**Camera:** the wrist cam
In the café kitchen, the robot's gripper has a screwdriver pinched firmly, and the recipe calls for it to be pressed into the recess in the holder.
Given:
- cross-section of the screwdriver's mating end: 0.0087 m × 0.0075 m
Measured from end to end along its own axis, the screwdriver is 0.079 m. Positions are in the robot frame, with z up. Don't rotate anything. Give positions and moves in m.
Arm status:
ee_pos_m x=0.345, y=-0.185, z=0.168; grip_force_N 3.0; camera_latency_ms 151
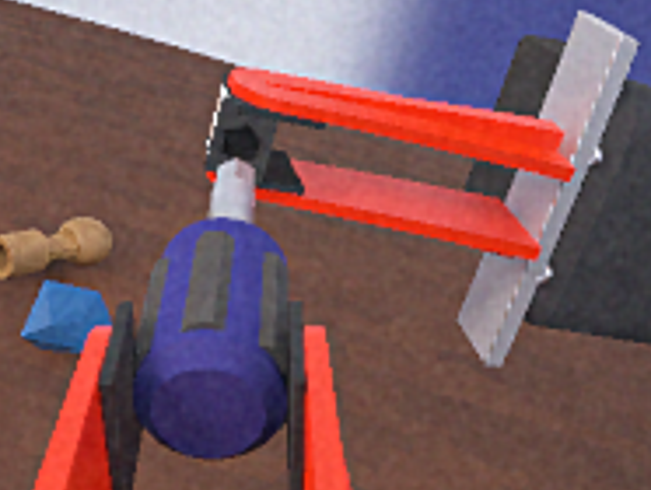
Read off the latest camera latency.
151 ms
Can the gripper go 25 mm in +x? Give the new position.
x=0.370, y=-0.185, z=0.168
